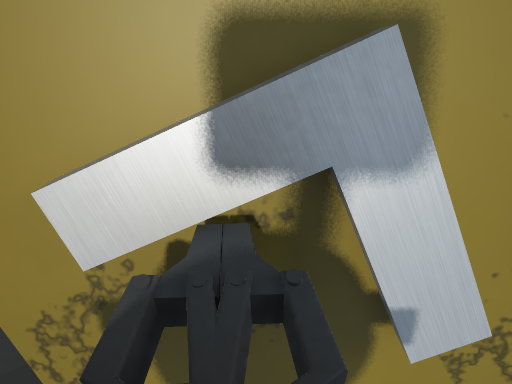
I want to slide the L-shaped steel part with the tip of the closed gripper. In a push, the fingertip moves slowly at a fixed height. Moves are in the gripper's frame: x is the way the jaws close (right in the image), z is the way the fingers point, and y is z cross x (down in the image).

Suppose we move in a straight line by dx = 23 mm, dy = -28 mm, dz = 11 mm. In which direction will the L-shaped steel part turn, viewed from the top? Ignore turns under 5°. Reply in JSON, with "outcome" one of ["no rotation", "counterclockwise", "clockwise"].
{"outcome": "clockwise"}
